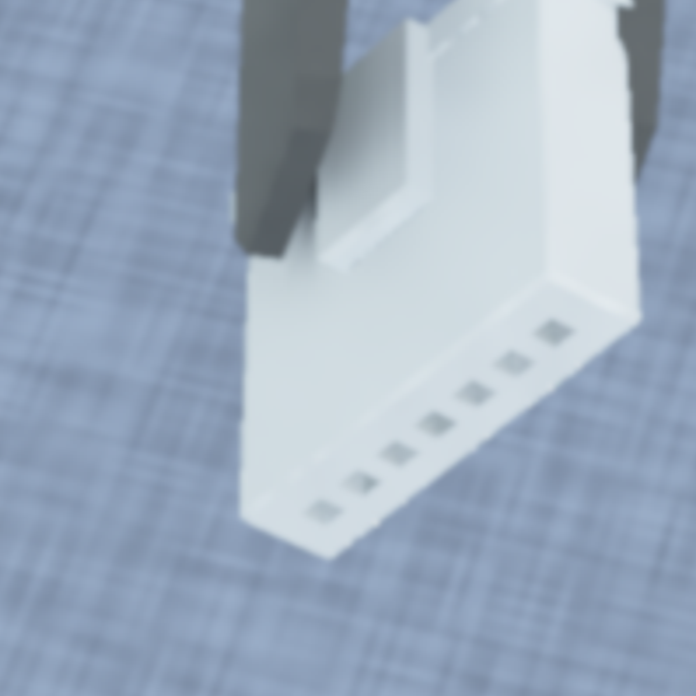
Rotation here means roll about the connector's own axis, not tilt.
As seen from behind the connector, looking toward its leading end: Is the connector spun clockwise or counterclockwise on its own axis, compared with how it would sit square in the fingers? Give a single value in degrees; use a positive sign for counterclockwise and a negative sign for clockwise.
26
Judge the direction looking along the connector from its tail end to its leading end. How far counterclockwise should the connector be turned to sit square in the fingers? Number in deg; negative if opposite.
-26
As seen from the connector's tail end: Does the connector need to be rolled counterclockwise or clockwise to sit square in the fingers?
clockwise
